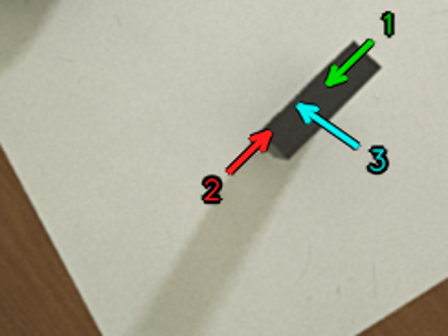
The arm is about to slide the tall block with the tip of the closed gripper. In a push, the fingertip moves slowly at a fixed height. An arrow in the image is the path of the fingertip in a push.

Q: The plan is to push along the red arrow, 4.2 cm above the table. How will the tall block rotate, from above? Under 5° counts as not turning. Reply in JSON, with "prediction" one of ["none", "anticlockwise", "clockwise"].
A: {"prediction": "none"}
